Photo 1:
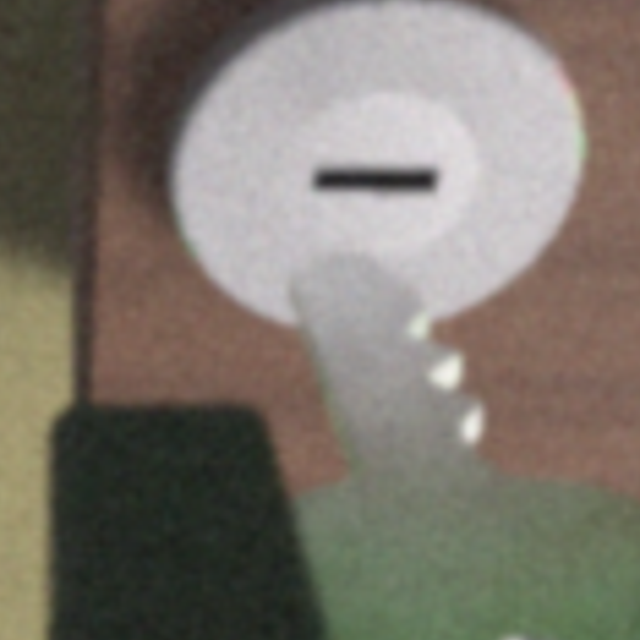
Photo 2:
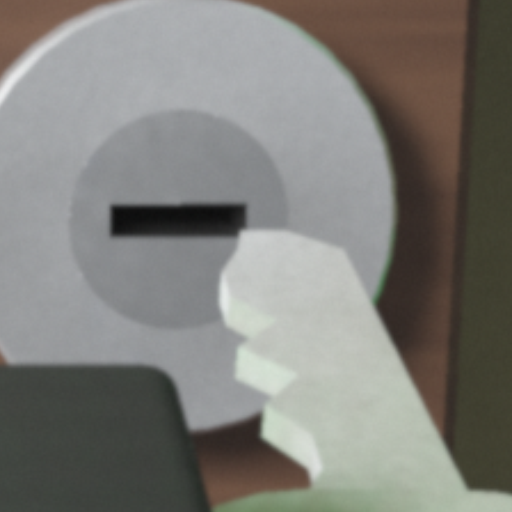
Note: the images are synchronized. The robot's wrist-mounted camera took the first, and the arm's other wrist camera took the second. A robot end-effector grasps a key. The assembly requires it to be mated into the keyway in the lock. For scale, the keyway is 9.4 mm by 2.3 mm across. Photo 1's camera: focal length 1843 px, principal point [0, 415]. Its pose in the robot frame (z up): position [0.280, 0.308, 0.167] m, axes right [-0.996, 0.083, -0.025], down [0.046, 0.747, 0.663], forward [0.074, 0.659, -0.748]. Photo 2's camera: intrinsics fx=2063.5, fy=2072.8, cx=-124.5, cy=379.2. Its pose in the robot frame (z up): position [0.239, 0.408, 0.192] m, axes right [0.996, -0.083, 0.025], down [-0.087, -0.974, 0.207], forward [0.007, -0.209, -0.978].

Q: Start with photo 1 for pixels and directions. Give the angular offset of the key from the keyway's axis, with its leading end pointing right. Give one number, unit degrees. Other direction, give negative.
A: -6
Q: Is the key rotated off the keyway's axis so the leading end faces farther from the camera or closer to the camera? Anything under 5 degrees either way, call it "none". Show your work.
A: If it were straight, the key would be seen about 38° from end-on
It's seen about 24° from end-on
Its rear end leans 38 - 24 = 14° closer to the camera, so its leading end points farther from the camera
Answer: farther
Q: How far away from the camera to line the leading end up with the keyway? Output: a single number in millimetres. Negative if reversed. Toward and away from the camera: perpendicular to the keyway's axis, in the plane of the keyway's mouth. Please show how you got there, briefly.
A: Photo 1: leading end at [346, 265], keyway at [375, 179]
Photo 2: leading end at [261, 244], keyway at [178, 220]
Let g be the gap along the axis, d the offset away from photo 1's camera, and s the offset to the right in photo 1
s ≈ -3.2 mm
In photo 1 it looks 5.4 mm out along the axis: 0.58 g + 0.81 d + 0.02 s = 5.4
In photo 2 it looks 5.0 mm out along the axis: 0.21 g - 0.79 d - 0.57 s = 5.0
Solving: g = 11.0 mm, d = -1.1 mm
Answer: +1.1
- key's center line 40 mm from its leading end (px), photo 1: [479, 564]
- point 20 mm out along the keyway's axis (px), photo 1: [414, 350]
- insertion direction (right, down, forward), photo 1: [0.02, -0.66, 0.75]
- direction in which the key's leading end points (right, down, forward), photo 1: [0.00, -0.45, 0.89]
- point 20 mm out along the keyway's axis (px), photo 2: [235, 266]
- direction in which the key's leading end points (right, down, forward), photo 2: [0.00, -0.45, 0.89]
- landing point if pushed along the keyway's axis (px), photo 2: [228, 221]
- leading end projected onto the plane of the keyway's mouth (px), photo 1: [329, 178]
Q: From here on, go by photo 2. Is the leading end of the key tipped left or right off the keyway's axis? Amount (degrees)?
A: right, 1 degree
